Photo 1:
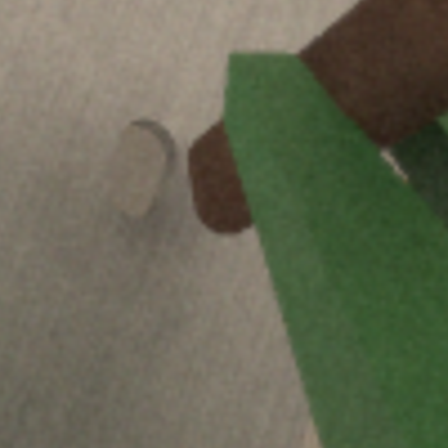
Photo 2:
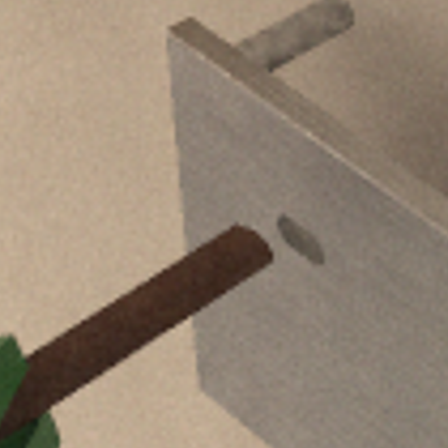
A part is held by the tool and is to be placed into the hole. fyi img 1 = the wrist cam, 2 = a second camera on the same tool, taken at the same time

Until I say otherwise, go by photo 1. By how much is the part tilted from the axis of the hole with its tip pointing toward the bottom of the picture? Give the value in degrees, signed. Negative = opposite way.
5

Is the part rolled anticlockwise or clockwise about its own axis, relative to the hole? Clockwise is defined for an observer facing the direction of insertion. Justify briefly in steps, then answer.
Across its tip, its midline runs from (211, 135) to (228, 235)
Matched to the hole, that would run from (234, 140) to (204, 230)
So it's rolled about 27° anticlockwise
=> anticlockwise

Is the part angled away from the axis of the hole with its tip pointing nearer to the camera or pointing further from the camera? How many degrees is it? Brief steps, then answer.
If it were straight, the part would be seen about 18° from end-on
It's seen about 17° from end-on
Its tail end leans 18 - 17 = 1° nearer to the camera, so its tip points further from the camera
=> further, 1°

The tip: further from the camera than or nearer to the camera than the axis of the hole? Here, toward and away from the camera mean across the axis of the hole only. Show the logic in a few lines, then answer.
Photo 1: tip at (219, 184), hole at (141, 167)
Photo 2: tip at (252, 244), hole at (301, 240)
Let g be the gap along the axis, d the offset away from photo 1's camera, and s the offset downward in photo 1
s ≈ 3.3 mm
In photo 1 it looks 5.1 mm out along the axis: 0.27 g + 0.96 d - 0.04 s = 5.1
In photo 2 it looks 4.8 mm out along the axis: 0.88 g - 0.07 d - 0.46 s = 4.8
Solving: g = 7.4 mm, d = 3.4 mm
=> further
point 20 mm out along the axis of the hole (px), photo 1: (208, 139)
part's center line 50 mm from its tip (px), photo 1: (437, 31)
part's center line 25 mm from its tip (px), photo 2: (70, 361)
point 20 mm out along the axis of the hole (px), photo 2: (170, 326)
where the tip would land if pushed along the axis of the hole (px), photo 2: (300, 213)
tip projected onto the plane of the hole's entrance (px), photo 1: (194, 192)

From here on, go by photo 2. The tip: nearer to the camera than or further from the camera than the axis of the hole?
nearer
